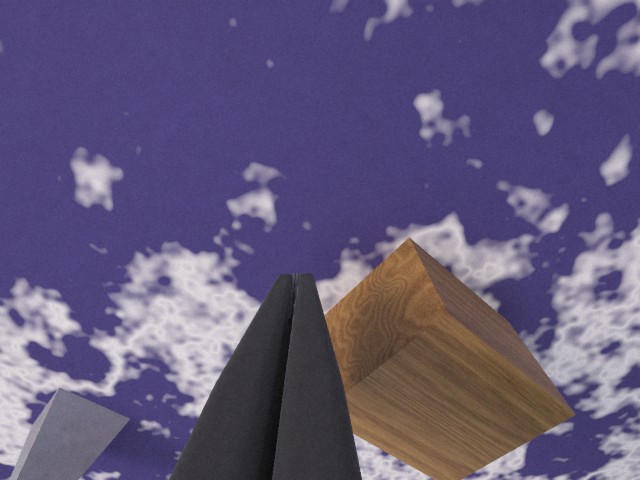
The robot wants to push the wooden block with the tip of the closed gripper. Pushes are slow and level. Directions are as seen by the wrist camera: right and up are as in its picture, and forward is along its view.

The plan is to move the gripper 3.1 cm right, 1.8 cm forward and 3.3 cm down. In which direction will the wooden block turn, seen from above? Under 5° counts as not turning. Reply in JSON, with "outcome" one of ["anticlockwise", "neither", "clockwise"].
{"outcome": "anticlockwise"}
